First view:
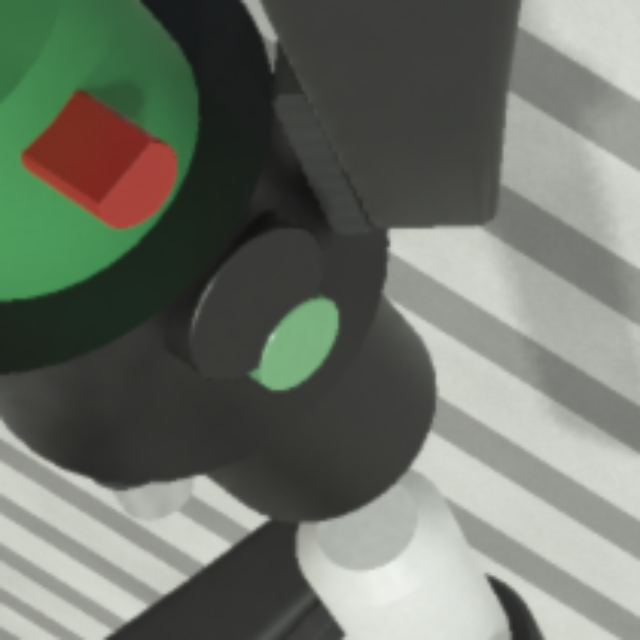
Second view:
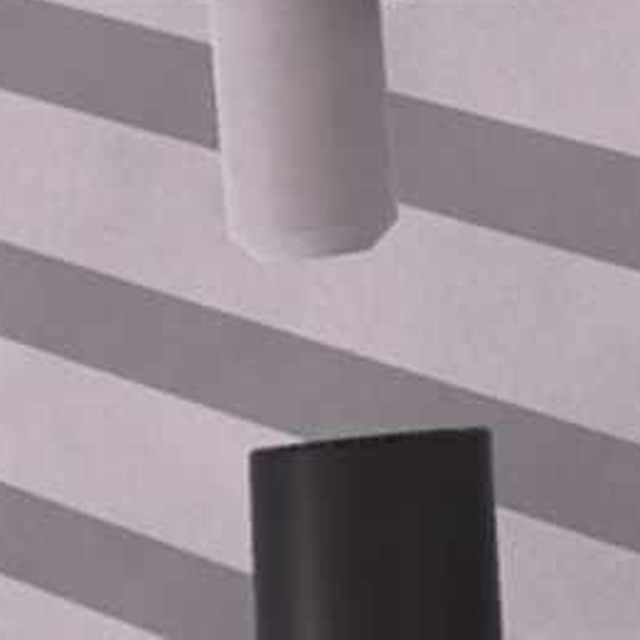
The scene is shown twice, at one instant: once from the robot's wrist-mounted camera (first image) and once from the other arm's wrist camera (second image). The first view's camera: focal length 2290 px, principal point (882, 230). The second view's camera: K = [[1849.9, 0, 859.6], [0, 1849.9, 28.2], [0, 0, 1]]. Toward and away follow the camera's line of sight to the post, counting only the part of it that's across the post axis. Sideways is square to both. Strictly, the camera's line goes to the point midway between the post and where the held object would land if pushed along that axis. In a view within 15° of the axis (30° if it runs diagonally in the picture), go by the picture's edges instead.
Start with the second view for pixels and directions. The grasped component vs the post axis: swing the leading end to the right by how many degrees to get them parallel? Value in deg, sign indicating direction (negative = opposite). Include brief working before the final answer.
Leading end at (371, 437)
10 mm back along its center line: (378, 589)
If it were straight, that would be at (384, 585)
The difference has a component of 6.1 px to the left
At about 15.48 px/mm, that's 6.1 / 15.48 = 0.4 mm
Its rear end leans asin(0.4 / 10) = 2° that way, so its leading end points to the right
Answer: -2
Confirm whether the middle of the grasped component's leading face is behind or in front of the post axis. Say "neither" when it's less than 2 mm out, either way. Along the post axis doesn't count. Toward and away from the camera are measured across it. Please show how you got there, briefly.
The second view: leading end at (371, 437), post at (317, 254)
The first view: leading end at (322, 409), post at (367, 523)
Let g be the gap along the axis, d the offset away from the second view's camera, and s the offset to the right in the second view
s ≈ 2.5 mm
In the second view it looks 12.7 mm out along the axis: 1.0 g - 0.06 d = 12.7
In the first view it looks 1.4 mm across the axis (right is positive): 0.99 d + 0.14 s = 1.4
Solving: g = 12.8 mm, d = 1.1 mm
Answer: neither
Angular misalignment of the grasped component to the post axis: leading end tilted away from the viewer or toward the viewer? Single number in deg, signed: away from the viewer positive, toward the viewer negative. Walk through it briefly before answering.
Leading end at (371, 437)
10 mm back along its center line: (378, 589)
If it were straight, that would be at (384, 585)
The difference has a component of 4.8 px toward the viewer
At about 3.54 px/mm, that's 4.8 / 3.54 = 1.4 mm
Its rear end leans asin(1.4 / 10) = 8° that way, so its leading end points away from the viewer
Answer: 8
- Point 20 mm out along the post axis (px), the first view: (289, 398)
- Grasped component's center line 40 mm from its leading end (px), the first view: (29, 136)
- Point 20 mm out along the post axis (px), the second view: (342, 553)
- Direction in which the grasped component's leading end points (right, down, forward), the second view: [-0.09, -0.98, 0.17]
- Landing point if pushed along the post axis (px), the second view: (355, 249)
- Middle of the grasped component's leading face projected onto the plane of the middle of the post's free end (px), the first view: (369, 487)
